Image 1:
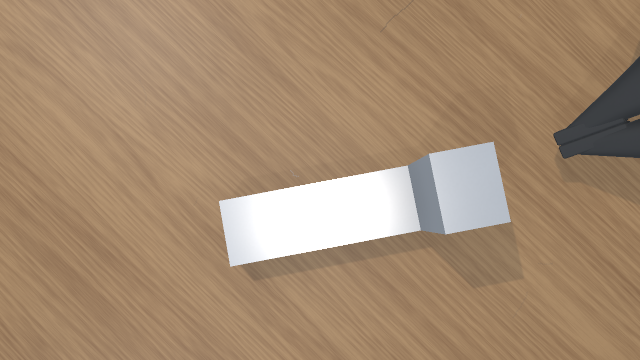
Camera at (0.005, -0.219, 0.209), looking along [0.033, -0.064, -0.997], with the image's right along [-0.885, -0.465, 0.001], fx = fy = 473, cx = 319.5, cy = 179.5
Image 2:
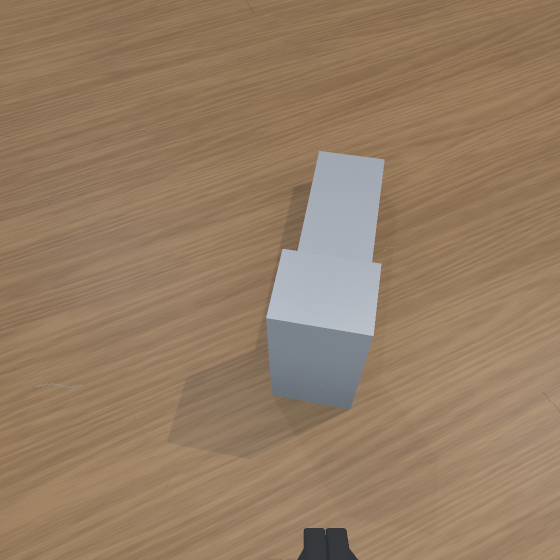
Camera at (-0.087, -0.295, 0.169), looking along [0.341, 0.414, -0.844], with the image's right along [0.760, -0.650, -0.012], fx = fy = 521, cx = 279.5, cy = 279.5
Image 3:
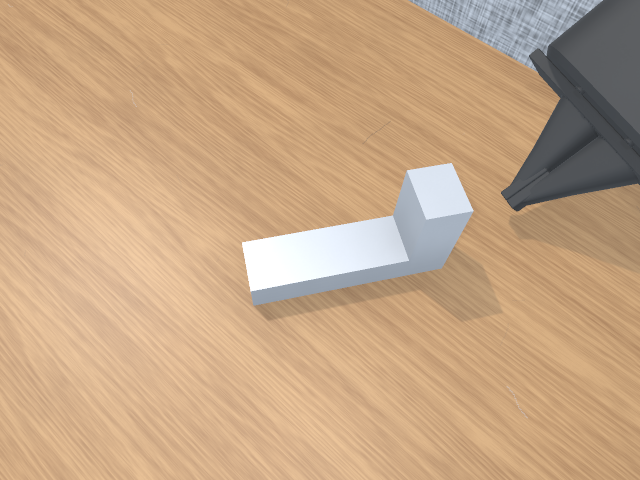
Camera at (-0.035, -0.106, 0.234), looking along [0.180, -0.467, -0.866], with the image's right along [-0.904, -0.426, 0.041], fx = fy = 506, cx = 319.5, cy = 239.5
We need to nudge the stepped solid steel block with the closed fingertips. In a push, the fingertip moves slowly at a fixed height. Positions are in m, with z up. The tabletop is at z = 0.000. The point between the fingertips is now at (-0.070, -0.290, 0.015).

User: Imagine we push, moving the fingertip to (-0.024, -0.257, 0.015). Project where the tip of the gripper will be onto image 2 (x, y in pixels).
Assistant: (359, 352)

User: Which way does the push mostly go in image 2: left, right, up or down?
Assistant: up

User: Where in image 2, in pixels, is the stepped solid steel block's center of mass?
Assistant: (330, 282)

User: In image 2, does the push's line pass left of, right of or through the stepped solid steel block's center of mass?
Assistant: Right of it

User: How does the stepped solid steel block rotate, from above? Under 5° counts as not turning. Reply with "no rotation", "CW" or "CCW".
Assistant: CCW

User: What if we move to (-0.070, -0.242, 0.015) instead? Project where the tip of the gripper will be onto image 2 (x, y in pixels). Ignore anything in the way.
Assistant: (217, 410)

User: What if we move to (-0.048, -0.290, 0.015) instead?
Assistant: (382, 486)

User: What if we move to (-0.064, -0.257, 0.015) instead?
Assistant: (261, 434)
